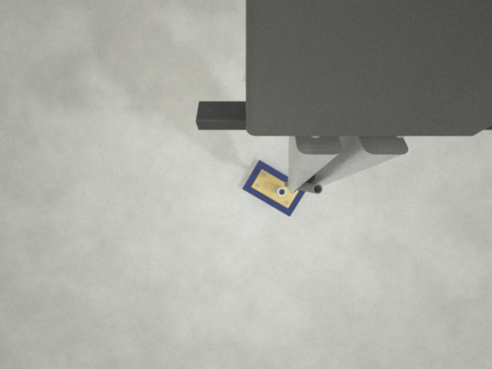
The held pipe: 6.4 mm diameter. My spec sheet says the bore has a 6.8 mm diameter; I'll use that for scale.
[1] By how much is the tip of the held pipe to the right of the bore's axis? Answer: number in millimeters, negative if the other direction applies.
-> 3
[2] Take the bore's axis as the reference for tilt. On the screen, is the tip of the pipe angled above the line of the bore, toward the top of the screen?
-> No
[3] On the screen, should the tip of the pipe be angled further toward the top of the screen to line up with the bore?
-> Yes
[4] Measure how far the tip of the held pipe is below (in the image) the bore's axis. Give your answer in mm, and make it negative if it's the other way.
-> -10
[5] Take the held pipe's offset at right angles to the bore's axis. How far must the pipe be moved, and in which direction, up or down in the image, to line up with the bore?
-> 10 mm down
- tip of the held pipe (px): (287, 184)
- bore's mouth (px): (281, 191)
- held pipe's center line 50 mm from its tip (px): (301, 186)
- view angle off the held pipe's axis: 13 deg
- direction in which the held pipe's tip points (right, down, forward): [0.00, -0.04, 1.00]
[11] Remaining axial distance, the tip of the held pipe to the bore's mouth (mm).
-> Unclear from nearly end-on: about 3 to 25 mm. A side view would help.
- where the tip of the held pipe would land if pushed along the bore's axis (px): (284, 183)
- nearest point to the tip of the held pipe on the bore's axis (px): (284, 193)
